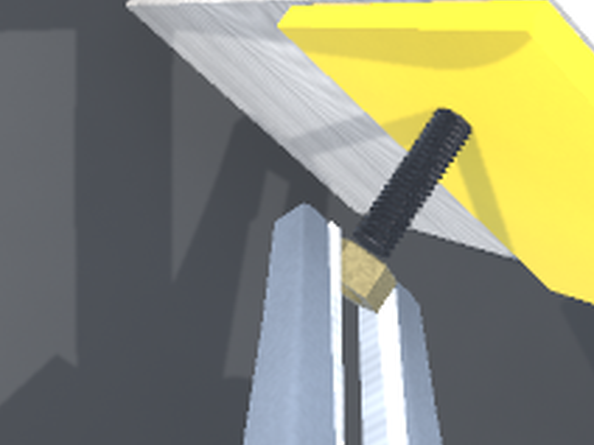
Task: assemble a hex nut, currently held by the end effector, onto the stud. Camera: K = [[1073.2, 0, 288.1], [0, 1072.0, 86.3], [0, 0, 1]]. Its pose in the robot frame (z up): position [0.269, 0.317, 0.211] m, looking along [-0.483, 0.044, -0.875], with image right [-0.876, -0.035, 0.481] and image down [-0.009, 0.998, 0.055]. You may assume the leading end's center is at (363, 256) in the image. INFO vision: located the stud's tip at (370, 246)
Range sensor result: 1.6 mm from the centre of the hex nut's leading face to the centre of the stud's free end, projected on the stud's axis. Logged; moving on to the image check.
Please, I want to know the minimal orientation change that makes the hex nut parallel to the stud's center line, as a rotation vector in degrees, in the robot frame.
[0, 0, 0]
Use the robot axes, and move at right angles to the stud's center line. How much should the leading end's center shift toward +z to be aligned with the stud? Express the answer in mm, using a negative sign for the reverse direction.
0.1
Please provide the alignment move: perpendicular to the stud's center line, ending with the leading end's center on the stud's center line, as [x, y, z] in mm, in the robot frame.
[0.0, 0.0, 0.1]
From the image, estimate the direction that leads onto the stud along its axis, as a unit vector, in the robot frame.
[-0.62, -0.79, 0.00]
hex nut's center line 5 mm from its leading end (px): (342, 288)
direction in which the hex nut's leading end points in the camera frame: [0.57, -0.78, 0.26]
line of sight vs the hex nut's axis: 80°
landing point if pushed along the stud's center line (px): (370, 246)
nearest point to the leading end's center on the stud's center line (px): (363, 256)
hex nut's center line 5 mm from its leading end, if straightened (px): (342, 288)
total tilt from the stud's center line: 0°
